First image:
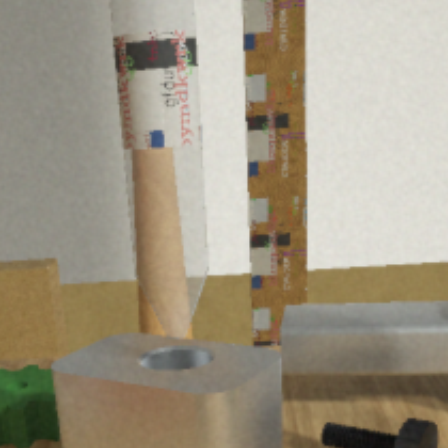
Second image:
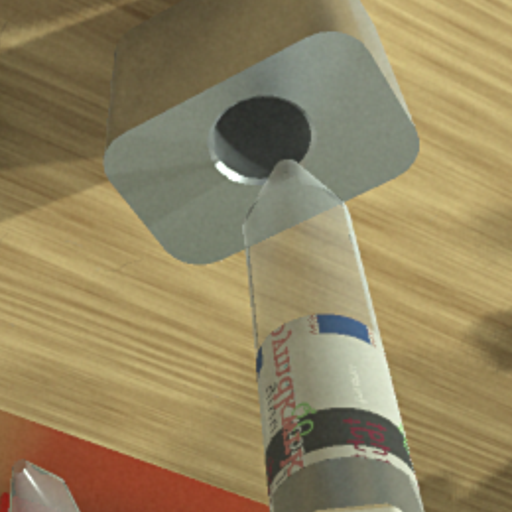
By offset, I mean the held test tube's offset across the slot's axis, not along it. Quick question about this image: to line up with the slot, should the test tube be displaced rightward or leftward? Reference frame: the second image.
It should be displaced leftward.
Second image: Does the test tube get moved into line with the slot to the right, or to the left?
left
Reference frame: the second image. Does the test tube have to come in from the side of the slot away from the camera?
Yes
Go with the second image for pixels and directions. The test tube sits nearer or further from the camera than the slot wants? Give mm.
Further, 2 mm.
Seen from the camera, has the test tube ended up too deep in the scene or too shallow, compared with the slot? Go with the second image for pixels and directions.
Too deep
